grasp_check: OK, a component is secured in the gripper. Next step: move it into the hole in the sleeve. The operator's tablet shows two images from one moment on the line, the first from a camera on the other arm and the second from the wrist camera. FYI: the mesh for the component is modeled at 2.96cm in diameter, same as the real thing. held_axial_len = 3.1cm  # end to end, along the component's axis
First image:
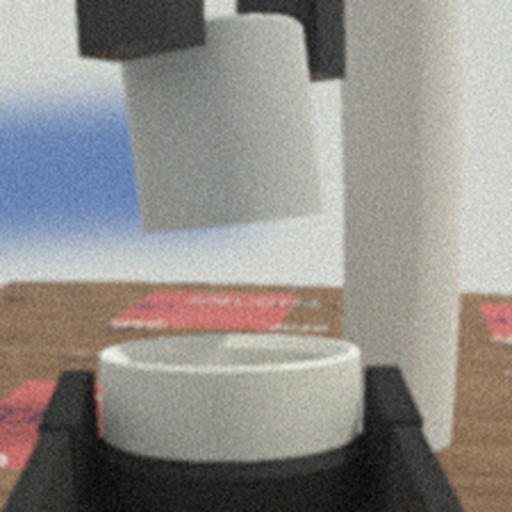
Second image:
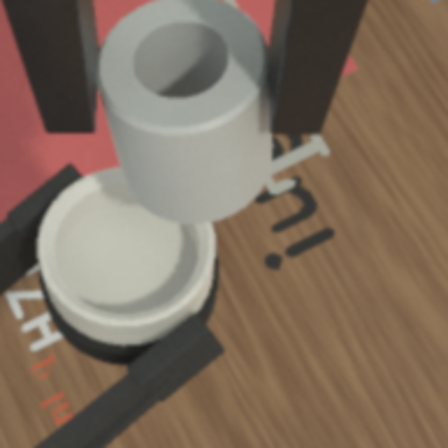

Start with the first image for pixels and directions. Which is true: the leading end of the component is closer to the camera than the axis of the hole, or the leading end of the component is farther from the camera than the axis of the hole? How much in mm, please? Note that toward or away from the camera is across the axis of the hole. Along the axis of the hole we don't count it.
17.3 mm farther
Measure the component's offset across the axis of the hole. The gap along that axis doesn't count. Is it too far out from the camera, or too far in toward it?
Too far out from the camera, 17.3 mm.
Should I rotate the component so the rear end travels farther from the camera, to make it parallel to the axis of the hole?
Yes
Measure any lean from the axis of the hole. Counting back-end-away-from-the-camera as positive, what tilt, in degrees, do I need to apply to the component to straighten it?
3 degrees
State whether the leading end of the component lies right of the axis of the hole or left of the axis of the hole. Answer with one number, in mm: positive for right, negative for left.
+1.1
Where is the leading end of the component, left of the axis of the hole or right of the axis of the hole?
Right
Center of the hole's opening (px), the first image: (229, 348)
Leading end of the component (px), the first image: (233, 220)
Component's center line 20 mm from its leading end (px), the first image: (218, 98)
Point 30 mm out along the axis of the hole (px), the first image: (224, 140)
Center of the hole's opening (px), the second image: (126, 242)
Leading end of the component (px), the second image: (196, 158)
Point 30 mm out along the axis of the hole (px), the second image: (118, 172)
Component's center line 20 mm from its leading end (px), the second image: (186, 98)
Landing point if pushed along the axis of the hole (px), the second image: (194, 202)
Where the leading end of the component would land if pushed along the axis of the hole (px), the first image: (236, 334)
